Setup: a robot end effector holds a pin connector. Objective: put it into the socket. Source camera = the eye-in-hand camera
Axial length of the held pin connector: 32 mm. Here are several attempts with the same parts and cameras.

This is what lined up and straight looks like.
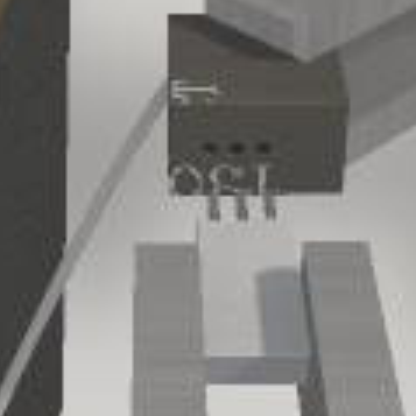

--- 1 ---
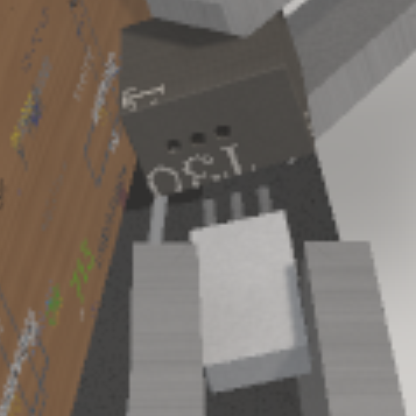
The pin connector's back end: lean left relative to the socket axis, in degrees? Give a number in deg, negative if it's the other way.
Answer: -1.6
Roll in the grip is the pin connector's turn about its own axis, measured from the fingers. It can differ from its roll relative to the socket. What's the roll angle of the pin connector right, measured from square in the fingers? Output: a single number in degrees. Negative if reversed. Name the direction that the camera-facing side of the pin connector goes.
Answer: -13.6
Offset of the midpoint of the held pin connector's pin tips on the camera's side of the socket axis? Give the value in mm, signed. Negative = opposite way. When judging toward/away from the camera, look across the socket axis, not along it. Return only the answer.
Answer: 1
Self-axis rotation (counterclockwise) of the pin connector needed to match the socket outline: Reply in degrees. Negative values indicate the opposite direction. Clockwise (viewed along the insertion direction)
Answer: 5.1
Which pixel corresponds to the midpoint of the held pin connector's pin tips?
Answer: (235, 197)
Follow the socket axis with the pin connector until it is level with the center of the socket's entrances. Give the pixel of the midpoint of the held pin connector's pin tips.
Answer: (230, 131)

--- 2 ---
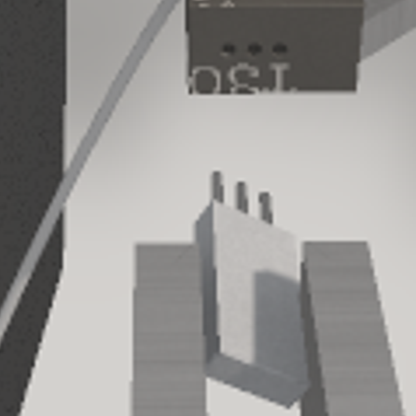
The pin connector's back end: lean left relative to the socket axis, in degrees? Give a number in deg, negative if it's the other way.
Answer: 0.0
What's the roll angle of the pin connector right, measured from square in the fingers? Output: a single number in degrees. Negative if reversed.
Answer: 29.6
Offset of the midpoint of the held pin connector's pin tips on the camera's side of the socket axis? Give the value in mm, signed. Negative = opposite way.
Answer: -4
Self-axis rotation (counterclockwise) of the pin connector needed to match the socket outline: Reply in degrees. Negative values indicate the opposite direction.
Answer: 29.6
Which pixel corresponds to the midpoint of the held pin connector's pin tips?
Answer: (240, 185)
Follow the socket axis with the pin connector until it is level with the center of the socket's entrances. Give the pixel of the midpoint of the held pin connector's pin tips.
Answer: (232, 75)

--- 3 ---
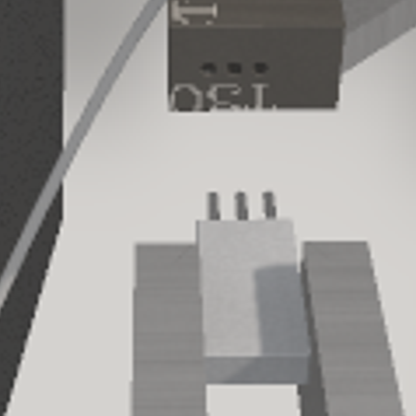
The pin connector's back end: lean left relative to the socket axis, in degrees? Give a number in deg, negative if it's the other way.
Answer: -0.6
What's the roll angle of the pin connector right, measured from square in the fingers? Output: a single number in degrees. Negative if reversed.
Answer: 0.0
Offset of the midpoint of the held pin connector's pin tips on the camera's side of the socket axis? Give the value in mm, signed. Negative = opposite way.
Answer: -4
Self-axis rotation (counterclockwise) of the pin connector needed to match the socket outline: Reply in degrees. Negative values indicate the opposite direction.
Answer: 0.0
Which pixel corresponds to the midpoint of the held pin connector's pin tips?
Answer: (240, 195)
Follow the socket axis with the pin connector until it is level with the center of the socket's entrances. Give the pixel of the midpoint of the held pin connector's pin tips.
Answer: (233, 90)
